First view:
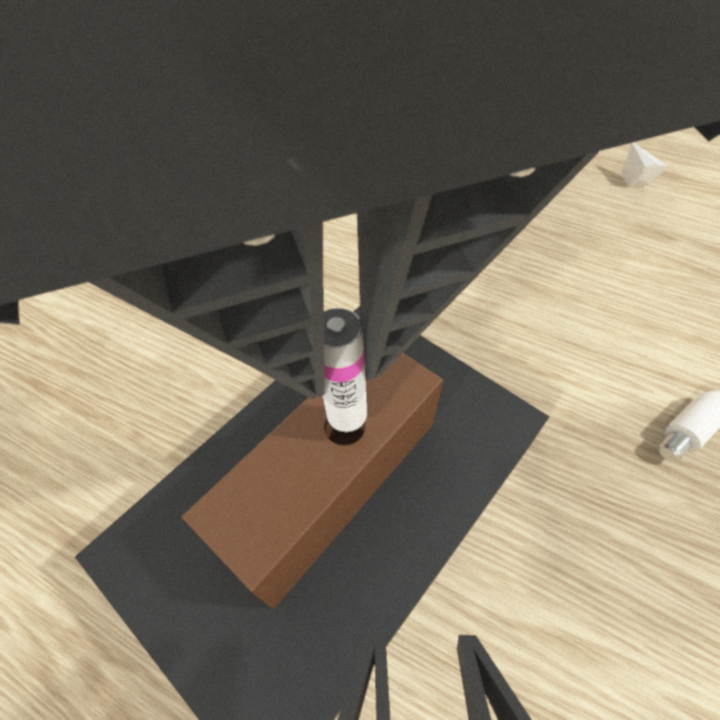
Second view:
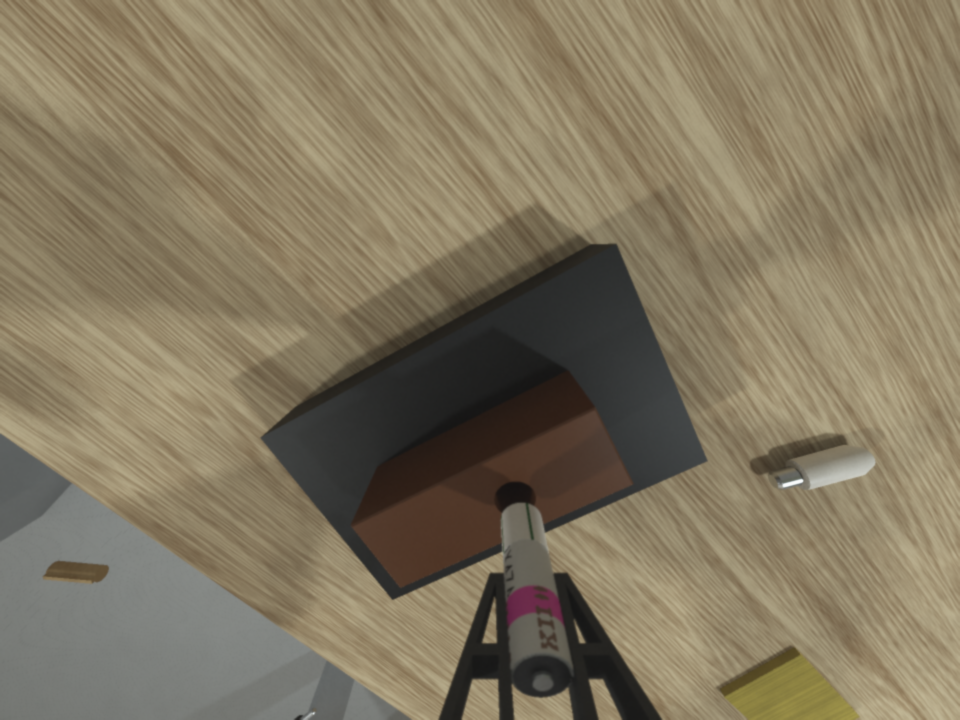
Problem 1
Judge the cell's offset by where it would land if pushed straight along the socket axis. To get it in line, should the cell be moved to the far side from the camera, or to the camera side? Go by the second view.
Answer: To the camera side, 0.6 mm.

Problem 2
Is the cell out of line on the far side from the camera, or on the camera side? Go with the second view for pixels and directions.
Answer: On the far side from the camera, 0.6 mm.

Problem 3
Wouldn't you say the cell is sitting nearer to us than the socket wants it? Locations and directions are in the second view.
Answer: No

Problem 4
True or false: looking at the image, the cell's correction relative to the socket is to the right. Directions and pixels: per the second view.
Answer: False
